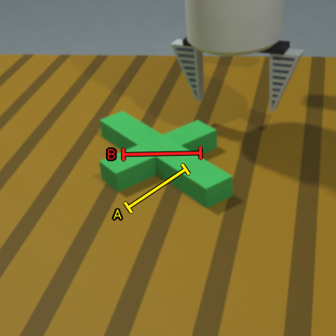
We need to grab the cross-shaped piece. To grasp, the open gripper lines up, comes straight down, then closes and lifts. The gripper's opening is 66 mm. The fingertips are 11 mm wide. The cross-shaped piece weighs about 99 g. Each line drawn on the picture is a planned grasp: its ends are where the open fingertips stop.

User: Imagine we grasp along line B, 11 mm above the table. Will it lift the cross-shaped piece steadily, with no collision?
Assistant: Yes
